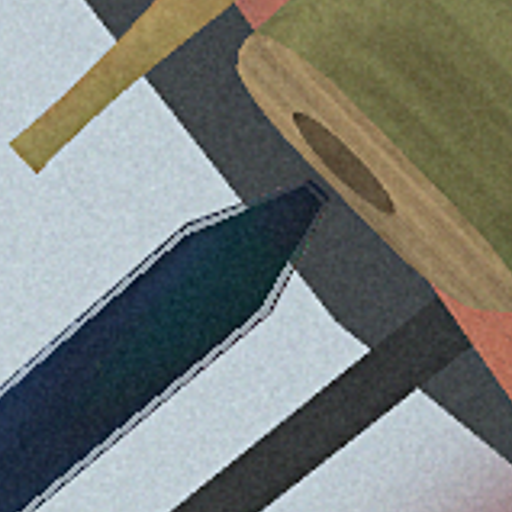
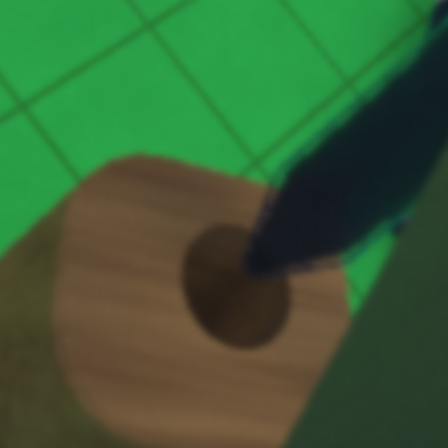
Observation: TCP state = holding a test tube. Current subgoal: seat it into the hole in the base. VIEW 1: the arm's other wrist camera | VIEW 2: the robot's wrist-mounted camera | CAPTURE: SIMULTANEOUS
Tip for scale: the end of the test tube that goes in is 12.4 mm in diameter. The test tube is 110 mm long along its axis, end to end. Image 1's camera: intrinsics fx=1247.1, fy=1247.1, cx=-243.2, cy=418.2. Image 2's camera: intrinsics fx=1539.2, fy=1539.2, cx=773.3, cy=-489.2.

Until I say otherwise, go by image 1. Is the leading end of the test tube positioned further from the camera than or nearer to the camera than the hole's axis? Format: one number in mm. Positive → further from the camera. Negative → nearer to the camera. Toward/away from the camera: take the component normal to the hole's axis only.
0.2
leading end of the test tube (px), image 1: [318, 190]
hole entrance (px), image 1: [342, 163]
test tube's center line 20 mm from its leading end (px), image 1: [158, 327]
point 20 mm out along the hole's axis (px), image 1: [180, 302]
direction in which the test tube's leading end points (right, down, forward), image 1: [0.71, -0.66, -0.26]
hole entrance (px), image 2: [237, 285]
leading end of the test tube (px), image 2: [252, 266]
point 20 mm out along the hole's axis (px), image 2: [356, 183]
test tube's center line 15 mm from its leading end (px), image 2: [342, 190]
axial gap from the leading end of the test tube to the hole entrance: 3.2 mm
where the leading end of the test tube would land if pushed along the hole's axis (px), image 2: [233, 282]
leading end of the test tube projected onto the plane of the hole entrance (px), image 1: [346, 167]
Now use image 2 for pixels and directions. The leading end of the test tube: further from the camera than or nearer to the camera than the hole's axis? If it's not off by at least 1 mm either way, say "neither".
neither
